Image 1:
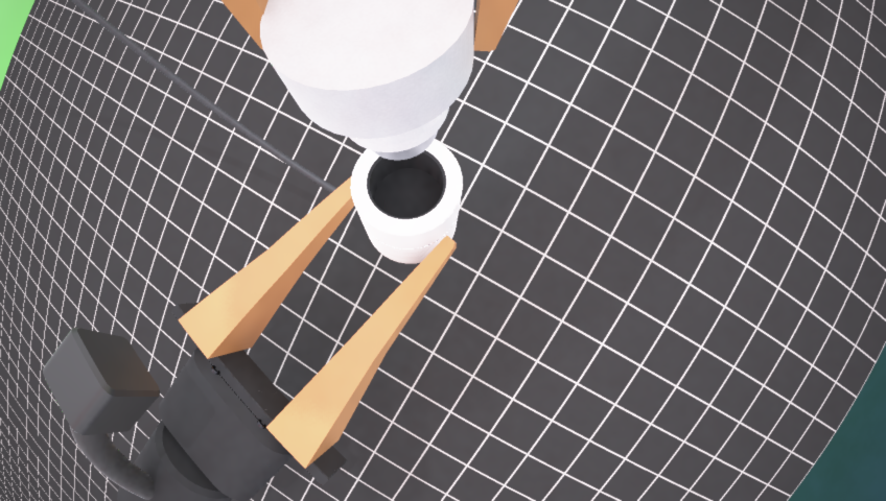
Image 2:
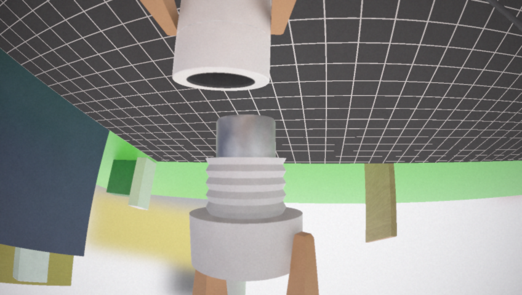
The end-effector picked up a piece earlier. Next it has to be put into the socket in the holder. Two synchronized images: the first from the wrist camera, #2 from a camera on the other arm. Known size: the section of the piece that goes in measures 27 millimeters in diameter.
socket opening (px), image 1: (406,181)
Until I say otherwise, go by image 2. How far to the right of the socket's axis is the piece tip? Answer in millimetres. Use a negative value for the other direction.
+12.0
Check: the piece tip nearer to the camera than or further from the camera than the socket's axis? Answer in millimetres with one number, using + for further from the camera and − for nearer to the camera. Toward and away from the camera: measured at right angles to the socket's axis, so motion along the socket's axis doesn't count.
+8.0
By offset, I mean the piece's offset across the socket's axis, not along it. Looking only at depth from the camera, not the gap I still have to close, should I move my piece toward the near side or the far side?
Toward the near side.
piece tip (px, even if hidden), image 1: (400,127)
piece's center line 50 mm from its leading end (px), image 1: (374,39)
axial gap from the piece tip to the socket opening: 15.8 mm
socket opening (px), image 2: (220,81)
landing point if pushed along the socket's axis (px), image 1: (403,147)
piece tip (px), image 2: (245,119)
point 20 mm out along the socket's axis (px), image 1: (403,157)
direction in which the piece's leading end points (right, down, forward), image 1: [0.06, 0.22, 0.97]
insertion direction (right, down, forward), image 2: [0.03, -1.00, -0.01]
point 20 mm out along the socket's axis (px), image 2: (218,127)
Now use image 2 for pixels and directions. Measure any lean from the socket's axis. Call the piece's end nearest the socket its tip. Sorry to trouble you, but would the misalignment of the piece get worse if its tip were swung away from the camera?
Yes
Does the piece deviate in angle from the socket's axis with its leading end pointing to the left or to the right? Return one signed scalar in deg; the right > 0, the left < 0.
-1
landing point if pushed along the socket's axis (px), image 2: (247,86)
